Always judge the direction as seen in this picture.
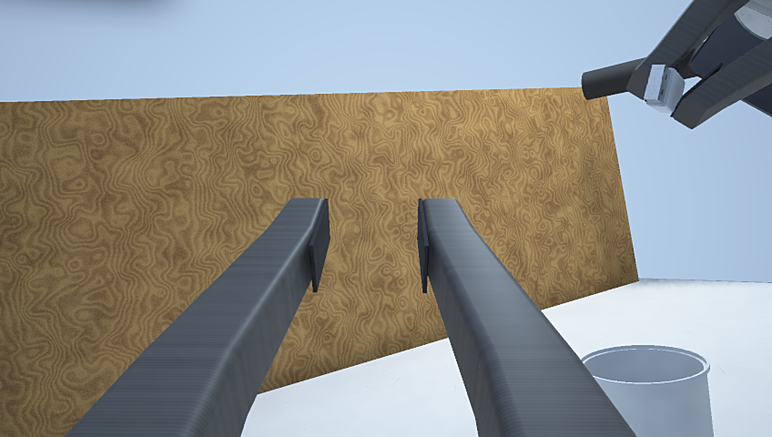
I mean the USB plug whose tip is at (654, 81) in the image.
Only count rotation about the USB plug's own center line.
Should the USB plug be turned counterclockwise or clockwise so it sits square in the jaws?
clockwise
